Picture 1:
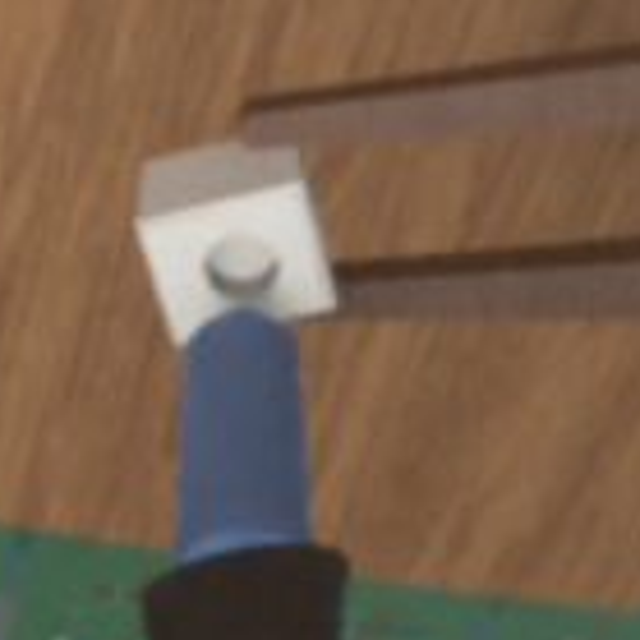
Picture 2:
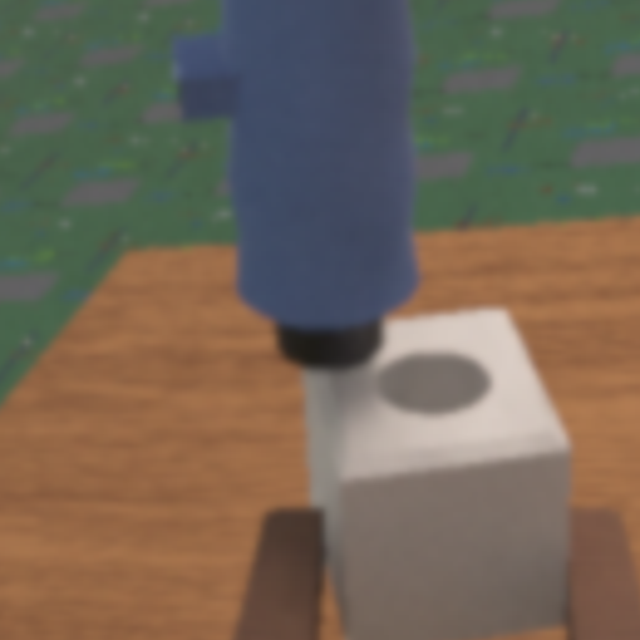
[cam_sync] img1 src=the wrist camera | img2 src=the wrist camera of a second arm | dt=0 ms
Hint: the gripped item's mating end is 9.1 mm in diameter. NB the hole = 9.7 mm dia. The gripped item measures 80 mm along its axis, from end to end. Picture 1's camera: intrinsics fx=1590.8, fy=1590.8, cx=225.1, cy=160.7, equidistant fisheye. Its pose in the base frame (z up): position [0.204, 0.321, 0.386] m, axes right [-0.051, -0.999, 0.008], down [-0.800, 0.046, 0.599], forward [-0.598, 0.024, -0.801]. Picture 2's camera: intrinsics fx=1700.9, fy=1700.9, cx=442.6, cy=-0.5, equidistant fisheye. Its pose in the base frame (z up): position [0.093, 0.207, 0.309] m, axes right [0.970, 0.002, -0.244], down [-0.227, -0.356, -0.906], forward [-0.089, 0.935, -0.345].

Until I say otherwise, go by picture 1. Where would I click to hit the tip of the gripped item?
[241, 338]
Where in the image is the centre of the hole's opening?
[241, 267]
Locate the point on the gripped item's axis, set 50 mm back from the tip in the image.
[243, 583]
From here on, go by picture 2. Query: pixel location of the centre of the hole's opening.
[433, 382]
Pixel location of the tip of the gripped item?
[330, 343]
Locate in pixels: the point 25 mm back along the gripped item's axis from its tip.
[317, 63]
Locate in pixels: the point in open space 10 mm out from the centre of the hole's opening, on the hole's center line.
[431, 278]
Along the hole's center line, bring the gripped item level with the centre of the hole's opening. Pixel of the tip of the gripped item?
[332, 379]
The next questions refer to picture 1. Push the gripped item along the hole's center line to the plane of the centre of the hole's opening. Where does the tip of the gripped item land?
[241, 324]
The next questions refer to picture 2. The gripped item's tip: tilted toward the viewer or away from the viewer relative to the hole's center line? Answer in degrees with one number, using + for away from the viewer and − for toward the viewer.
0
